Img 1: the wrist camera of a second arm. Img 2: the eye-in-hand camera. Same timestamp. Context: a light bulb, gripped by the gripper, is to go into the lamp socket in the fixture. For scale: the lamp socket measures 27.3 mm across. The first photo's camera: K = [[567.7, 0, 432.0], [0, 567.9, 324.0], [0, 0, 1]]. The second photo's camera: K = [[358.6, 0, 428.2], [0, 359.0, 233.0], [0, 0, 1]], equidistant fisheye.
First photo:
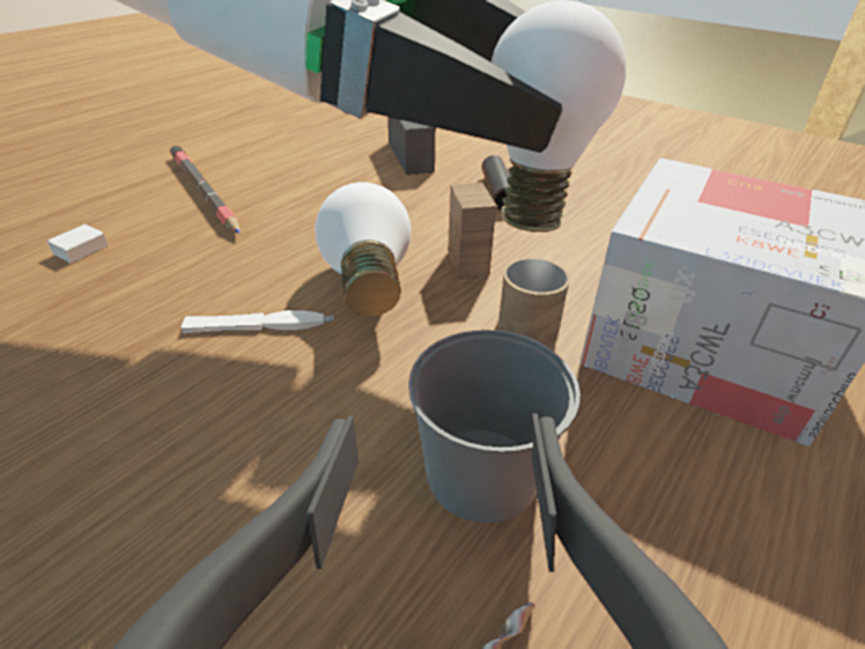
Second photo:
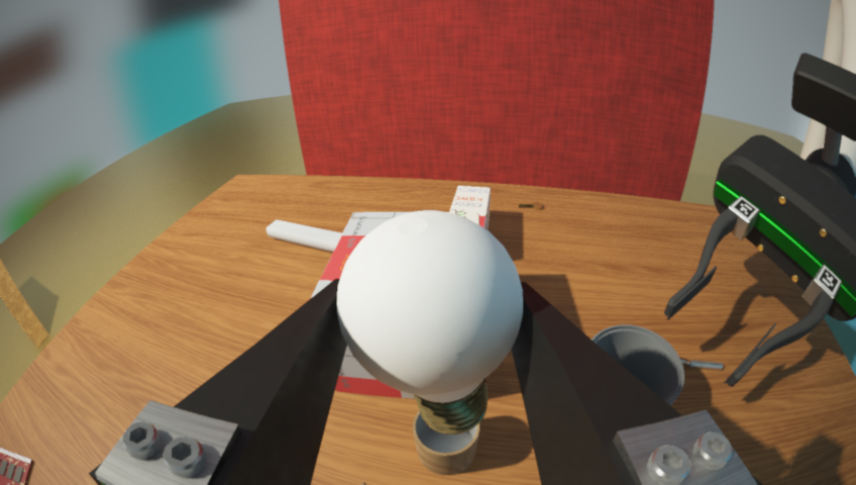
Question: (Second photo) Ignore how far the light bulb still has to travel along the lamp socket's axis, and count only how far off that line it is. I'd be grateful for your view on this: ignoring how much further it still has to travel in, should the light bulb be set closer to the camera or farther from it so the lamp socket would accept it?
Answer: farther

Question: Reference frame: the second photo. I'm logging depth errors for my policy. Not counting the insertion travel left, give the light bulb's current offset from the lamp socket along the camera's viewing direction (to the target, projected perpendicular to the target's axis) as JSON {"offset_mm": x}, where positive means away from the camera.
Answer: {"offset_mm": -5}

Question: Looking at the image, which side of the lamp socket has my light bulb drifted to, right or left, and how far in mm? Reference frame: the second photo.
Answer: Right, 3 mm

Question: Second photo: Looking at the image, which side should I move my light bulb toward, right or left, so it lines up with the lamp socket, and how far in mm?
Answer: Left, 3 mm

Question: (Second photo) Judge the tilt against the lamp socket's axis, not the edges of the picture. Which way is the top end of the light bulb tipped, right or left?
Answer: It's tipped left.

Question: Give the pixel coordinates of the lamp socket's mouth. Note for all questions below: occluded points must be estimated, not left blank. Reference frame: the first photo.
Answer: (536, 274)

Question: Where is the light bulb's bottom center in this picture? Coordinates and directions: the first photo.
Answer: (531, 221)

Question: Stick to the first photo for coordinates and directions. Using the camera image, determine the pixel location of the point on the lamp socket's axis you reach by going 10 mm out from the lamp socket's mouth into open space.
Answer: (539, 255)

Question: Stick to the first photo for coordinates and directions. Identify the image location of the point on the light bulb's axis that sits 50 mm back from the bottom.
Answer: (553, 94)

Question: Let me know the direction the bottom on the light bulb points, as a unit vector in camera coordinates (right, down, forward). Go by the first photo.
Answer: [-0.07, 0.84, 0.54]

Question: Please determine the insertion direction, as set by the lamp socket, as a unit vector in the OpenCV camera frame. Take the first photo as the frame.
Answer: [-0.02, 0.78, 0.62]

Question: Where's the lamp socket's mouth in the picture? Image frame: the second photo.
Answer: (446, 425)

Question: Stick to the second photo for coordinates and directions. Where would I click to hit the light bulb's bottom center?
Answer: (454, 406)

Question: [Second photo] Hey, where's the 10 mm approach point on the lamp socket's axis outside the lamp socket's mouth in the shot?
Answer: (445, 415)

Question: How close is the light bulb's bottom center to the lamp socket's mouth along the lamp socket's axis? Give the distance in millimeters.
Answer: 27 mm

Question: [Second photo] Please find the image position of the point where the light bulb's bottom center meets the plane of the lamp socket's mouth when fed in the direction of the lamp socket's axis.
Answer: (453, 435)

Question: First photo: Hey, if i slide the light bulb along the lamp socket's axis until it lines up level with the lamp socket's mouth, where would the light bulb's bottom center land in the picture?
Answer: (523, 275)

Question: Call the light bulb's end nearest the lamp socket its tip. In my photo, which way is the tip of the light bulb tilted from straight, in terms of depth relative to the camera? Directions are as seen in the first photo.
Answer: Toward the camera

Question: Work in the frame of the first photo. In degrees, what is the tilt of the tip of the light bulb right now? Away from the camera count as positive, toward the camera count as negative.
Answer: -7°
